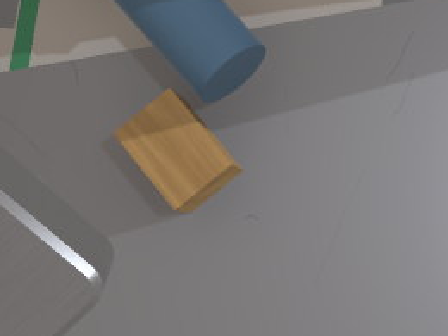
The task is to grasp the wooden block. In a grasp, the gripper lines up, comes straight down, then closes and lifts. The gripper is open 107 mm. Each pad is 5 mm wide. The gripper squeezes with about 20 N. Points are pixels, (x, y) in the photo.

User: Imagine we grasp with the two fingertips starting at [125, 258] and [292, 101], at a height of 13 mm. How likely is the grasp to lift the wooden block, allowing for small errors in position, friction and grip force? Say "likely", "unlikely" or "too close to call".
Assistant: likely
